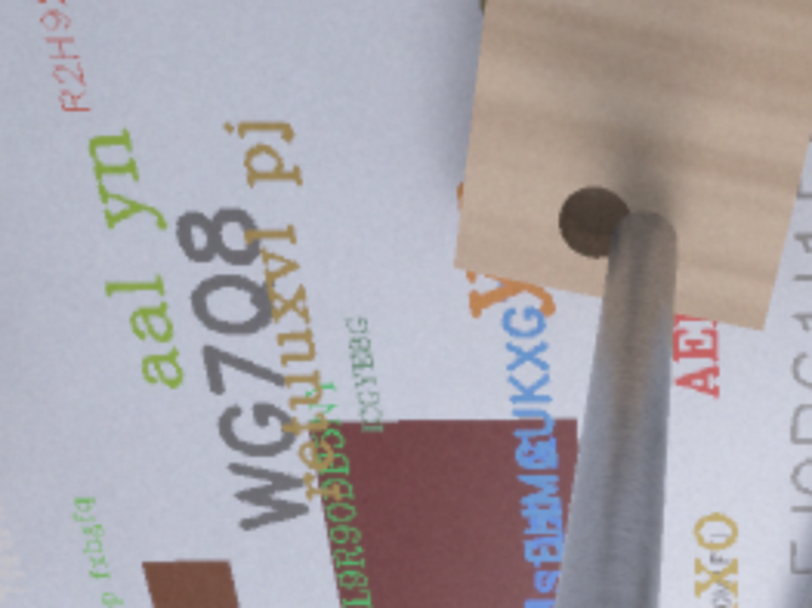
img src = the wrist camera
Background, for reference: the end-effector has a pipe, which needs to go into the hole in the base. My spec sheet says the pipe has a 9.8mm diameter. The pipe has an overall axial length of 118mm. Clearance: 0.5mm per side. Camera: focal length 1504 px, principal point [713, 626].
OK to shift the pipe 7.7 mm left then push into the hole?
Yes. It's already straight, so go ahead.
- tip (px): [644, 243]
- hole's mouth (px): [595, 223]
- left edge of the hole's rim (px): [559, 215]
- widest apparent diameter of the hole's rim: 74 px
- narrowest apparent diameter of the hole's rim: 70 px
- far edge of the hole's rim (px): [589, 257]
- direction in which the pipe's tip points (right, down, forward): [0.00, -0.57, 0.82]
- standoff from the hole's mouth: 3.0 mm
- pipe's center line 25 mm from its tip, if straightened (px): [635, 306]
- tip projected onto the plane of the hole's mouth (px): [645, 237]
